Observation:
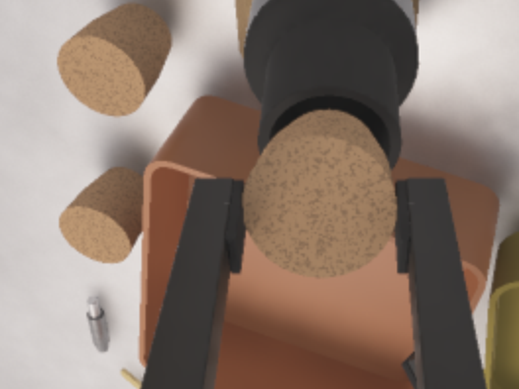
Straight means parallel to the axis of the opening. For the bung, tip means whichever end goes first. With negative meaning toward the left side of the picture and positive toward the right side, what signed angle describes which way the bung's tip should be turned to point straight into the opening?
-3°
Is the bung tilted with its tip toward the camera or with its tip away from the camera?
It's tilted 19° with its tip away from the camera.
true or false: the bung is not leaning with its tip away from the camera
false
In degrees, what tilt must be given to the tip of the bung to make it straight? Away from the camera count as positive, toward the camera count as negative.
-19°
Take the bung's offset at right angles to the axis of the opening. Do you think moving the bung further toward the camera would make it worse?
Yes
